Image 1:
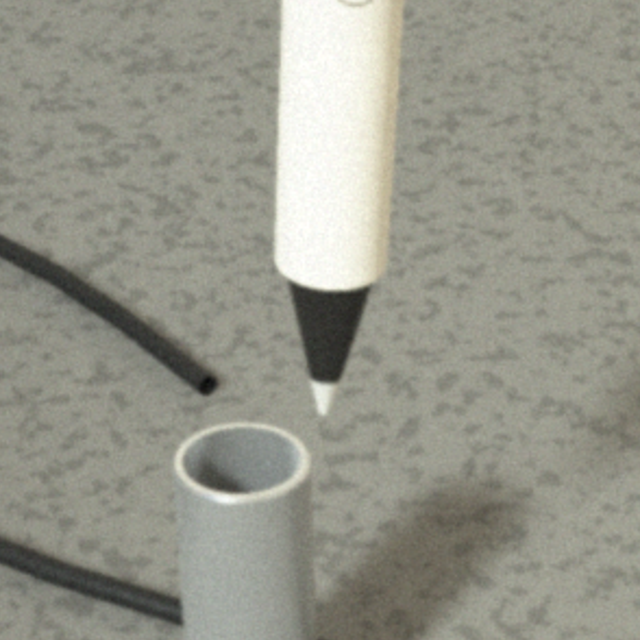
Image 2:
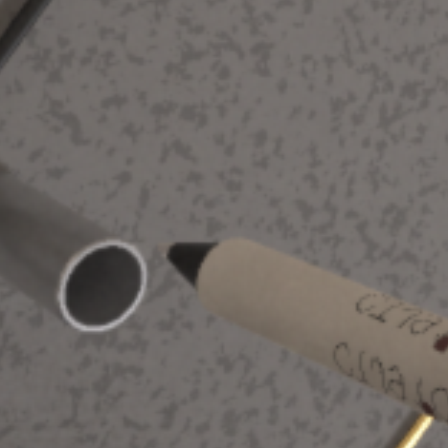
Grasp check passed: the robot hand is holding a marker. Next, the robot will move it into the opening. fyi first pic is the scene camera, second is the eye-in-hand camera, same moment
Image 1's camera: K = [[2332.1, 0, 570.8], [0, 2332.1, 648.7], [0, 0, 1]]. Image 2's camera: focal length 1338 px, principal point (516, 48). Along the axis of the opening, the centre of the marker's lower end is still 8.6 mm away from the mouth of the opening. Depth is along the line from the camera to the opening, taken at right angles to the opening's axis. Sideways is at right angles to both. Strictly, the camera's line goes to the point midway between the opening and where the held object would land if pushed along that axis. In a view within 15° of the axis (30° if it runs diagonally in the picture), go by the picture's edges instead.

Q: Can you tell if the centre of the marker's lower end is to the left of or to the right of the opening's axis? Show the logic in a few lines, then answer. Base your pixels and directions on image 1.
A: Leading end at (324, 412), opening at (241, 459)
Gap along the axis ≈ 8.6 mm
Pushed straight in, it lands at (325, 471)
Its miss has a component of 83.2 px right
Scale that way ≈ 8.19 px/mm
Offset = 83.2 / 8.19 = 10.2 mm
=> right

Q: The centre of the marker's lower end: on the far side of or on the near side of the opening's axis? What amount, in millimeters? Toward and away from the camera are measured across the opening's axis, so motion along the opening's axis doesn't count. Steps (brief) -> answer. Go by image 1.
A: Image 1: leading end at (324, 412), opening at (241, 459)
Image 2: leading end at (160, 245), opening at (104, 286)
Let g be the gap along the axis, d the offset away from image 1's camera, and s the offset to the right in image 1
s ≈ 10.2 mm
In image 1 it looks 5.3 mm out along the axis: 0.82 g + 0.57 d - 0.01 s = 5.3
In image 2 it looks 3.8 mm out along the axis: 0.58 g - 0.74 d - 0.34 s = 3.8
Solving: g = 8.7 mm, d = -3.0 mm
=> 3.0 mm to the near side

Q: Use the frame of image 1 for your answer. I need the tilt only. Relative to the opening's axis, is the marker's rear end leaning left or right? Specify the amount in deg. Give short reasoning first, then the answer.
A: Leading end at (324, 412)
30 mm back along its center line: (334, 189)
If it were straight, that would be at (318, 188)
The difference has a component of 15.5 px right
At about 8.95 px/mm, that's 15.5 / 8.95 = 1.7 mm
Its rear end leans asin(1.7 / 30) = 3° that way, so its leading end points left
=> 3° right
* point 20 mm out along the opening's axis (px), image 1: (234, 319)
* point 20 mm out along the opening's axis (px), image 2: (164, 324)
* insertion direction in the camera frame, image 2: [-0.70, -0.19, 0.68]
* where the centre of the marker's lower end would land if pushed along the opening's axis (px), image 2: (134, 231)

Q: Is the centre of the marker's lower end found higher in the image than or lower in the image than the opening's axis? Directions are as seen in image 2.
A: higher

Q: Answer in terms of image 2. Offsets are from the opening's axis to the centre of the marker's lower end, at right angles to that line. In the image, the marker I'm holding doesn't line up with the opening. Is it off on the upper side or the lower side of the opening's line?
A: upper
